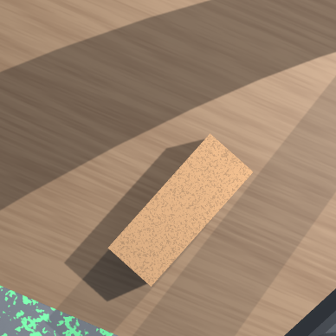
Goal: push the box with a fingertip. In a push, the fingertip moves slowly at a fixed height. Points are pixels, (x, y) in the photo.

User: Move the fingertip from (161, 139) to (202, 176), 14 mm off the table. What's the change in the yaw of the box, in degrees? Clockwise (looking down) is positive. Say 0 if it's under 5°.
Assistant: 19
